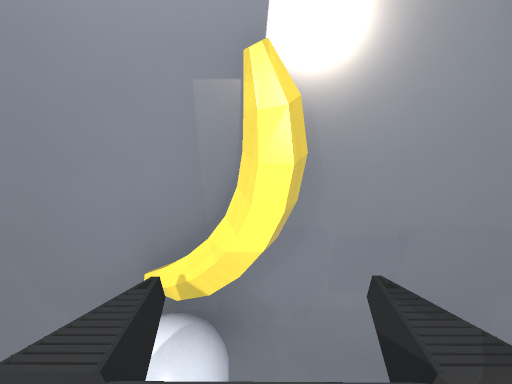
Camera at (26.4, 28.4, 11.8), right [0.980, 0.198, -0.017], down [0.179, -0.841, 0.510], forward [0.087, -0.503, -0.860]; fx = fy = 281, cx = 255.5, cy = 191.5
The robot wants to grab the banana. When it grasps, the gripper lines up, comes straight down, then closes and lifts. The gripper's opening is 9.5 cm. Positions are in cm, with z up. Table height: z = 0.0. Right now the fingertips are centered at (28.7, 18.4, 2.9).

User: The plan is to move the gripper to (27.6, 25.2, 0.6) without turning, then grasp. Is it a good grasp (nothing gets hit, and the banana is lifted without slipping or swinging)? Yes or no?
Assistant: Yes

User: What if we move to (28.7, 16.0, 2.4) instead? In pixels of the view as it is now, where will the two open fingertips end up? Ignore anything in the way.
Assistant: (164, 310) and (347, 310)

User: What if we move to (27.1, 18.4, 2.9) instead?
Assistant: (128, 282) and (336, 281)

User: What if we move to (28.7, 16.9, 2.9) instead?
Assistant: (161, 306) and (357, 306)
